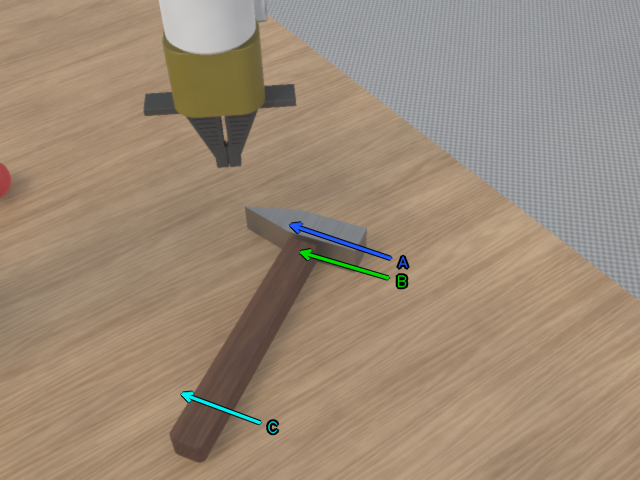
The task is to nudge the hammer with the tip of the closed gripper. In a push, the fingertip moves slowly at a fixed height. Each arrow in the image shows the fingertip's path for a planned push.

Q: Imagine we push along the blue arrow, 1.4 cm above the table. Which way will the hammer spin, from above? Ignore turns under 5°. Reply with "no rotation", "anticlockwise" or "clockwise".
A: anticlockwise

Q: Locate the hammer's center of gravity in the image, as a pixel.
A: (307, 247)
